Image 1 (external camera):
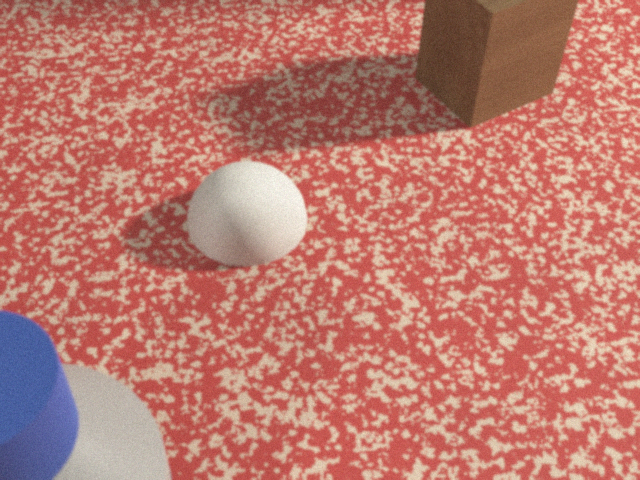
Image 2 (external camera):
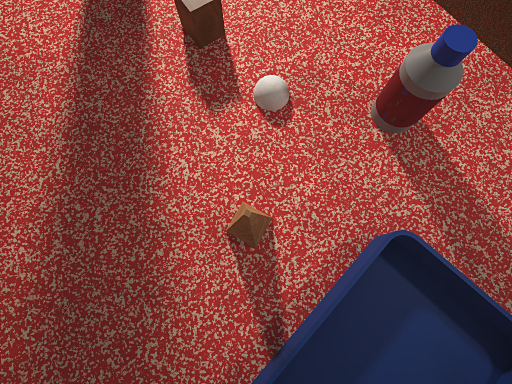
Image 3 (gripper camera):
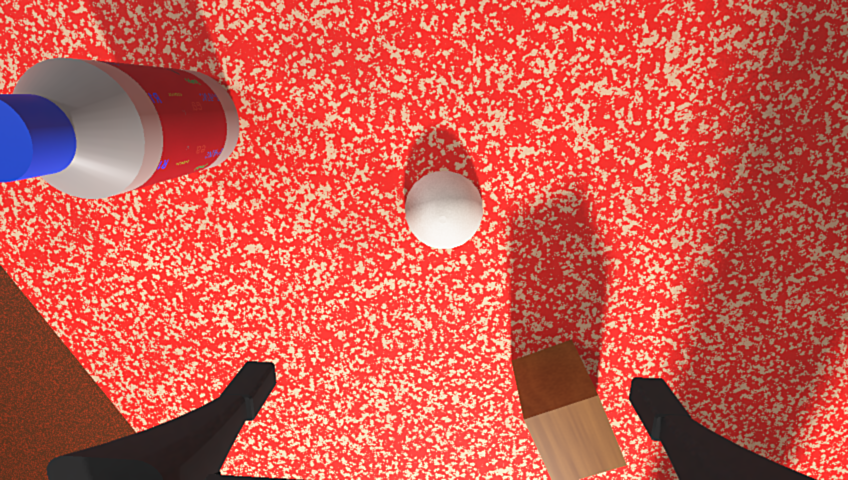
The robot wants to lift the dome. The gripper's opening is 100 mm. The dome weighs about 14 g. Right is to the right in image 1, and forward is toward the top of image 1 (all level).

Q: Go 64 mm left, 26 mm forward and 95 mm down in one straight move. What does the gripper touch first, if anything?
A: Nothing
